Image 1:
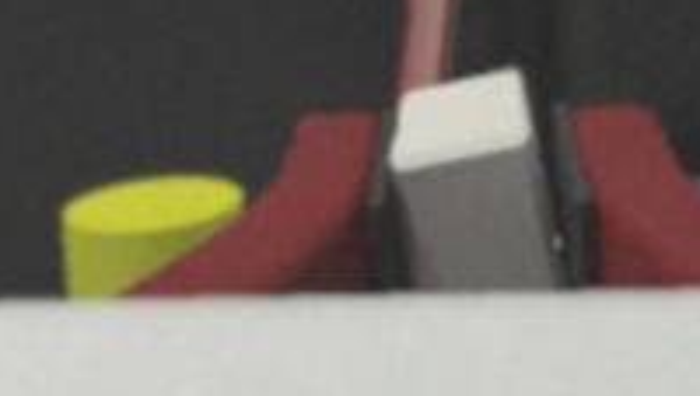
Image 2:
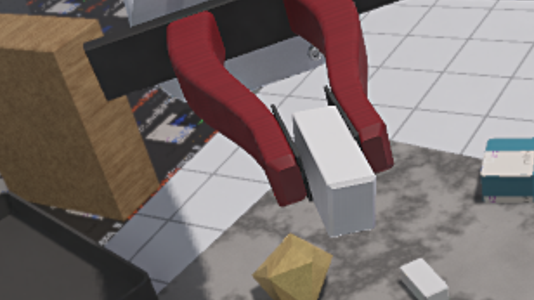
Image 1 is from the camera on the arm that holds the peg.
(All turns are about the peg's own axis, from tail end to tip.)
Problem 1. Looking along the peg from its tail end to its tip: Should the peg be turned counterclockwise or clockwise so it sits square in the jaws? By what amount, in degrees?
10.3° clockwise

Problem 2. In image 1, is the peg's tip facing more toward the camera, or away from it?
Away

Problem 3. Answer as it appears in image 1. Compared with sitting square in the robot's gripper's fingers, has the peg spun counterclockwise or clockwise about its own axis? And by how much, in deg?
10.3° counterclockwise

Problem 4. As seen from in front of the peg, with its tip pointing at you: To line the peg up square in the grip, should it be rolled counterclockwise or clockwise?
Counterclockwise

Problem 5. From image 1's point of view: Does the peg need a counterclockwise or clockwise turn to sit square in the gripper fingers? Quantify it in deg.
10.3° clockwise
